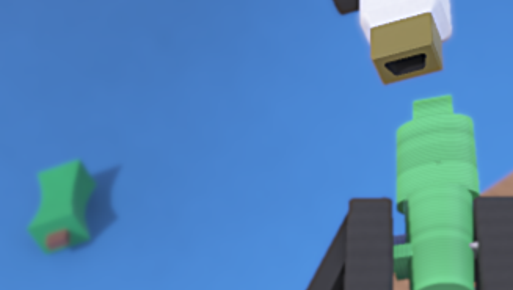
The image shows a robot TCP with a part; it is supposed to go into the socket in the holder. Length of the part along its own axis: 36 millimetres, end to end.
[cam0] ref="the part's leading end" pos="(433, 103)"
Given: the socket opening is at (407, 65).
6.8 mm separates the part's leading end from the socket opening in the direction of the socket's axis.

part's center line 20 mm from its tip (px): (437, 200)
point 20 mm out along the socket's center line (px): (410, 173)
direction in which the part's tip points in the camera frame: [0.00, -0.70, 0.71]
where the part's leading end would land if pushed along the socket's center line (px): (431, 69)
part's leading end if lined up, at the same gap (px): (408, 99)
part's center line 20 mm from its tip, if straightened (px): (439, 219)

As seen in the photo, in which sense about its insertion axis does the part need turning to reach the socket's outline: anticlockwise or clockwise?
anticlockwise

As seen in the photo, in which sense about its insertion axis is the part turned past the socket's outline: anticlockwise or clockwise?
clockwise

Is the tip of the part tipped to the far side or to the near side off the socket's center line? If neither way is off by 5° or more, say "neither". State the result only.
far side

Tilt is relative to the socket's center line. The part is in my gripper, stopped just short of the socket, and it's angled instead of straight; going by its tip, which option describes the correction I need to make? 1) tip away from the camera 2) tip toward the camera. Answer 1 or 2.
2

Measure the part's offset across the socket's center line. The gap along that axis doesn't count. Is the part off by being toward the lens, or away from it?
Away from the lens, 1 mm.

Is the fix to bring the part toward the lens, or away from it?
Toward the lens, 1 mm.
